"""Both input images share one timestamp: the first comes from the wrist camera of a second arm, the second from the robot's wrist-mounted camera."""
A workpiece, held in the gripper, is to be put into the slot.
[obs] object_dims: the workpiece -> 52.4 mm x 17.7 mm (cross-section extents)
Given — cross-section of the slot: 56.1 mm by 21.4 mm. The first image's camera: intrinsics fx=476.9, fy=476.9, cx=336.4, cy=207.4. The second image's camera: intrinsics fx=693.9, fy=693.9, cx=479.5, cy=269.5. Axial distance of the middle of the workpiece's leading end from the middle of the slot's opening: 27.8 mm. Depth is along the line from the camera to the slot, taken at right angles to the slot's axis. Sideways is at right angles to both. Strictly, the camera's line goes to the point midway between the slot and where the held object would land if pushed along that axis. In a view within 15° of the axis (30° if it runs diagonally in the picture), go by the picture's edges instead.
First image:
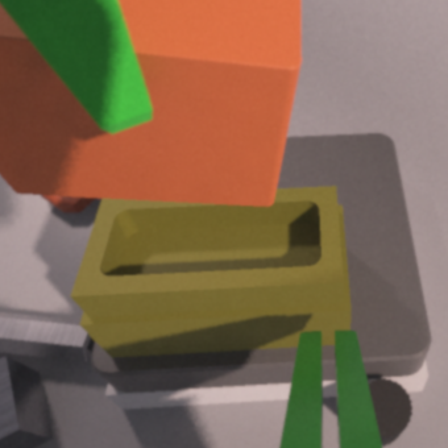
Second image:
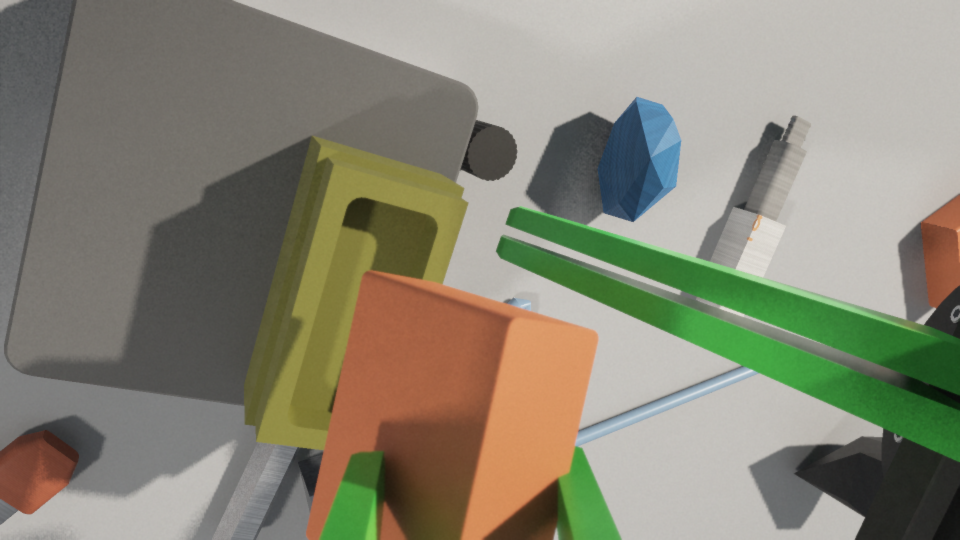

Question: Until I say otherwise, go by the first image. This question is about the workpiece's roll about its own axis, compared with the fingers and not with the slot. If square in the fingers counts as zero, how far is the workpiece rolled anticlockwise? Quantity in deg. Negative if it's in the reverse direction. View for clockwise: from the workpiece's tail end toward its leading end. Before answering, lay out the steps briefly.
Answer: Across its leading end, its midline runs from [22, 155] to [274, 172]
Square in the fingers, that would run from [19, 188] to [270, 144]
So it's rolled about 17° clockwise
Final answer: -17
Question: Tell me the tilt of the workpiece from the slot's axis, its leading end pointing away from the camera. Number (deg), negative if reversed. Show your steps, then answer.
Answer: Leading end at [154, 164]
10 mm back along its center line: [147, 139]
If it were straight, that would be at [139, 130]
The difference has a component of 9.5 px nearer to the camera
At about 3.22 px/mm, that's 9.5 / 3.22 = 3.0 mm
Its tail end leans asin(3.0 / 10) = 17° that way, so its leading end points further from the camera
Final answer: +17
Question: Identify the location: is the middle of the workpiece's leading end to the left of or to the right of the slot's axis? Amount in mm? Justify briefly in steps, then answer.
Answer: Leading end at [154, 164], slot at [214, 236]
Gap along the axis ≈ 27.8 mm
Pushed straight in, it lands at [186, 237]
Its miss has a component of 26.7 px to the left
Scale that way ≈ 3.93 px/mm
Offset = 26.7 / 3.93 = 6.8 mm
Final answer: 6.8 mm left
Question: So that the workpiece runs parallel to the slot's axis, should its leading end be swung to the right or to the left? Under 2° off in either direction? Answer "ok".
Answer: Right
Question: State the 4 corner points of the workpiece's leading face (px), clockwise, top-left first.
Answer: [31, 120], [275, 139], [274, 207], [11, 193]
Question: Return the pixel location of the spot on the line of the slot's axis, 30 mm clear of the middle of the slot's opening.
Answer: [186, 156]
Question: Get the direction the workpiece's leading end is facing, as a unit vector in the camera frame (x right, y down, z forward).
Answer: [-0.20, 0.42, 0.89]
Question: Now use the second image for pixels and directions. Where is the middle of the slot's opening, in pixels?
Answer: [362, 322]
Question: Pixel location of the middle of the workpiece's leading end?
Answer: [374, 407]
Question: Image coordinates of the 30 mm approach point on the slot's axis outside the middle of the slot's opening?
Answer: [388, 377]
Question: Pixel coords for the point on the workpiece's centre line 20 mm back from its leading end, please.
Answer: [427, 442]
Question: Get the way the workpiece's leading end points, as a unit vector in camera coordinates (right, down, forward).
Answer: [-0.57, -0.14, 0.81]
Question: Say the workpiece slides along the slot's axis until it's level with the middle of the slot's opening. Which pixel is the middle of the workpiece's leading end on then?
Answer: [353, 351]
